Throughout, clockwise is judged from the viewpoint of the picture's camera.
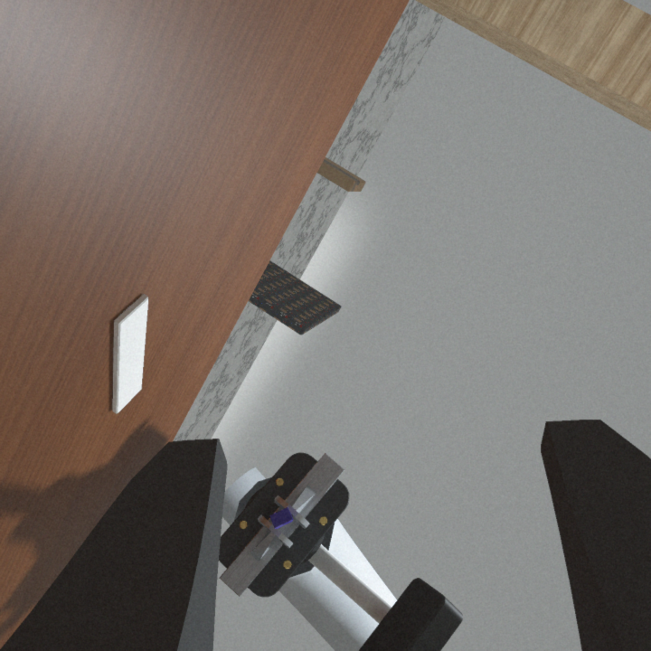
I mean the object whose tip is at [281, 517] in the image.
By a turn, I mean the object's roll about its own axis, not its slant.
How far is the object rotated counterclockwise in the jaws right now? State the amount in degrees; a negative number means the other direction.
-25

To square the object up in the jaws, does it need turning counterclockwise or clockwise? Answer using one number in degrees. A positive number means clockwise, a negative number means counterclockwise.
-25
